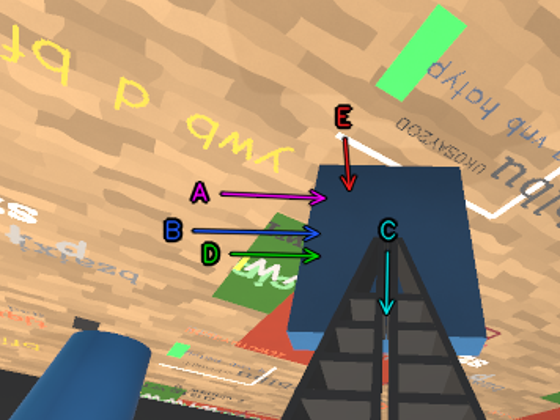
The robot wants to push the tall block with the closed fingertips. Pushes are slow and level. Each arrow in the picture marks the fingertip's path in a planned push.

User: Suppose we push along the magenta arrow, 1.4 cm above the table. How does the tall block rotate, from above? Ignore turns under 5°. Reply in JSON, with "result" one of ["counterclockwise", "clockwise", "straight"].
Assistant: {"result": "straight"}
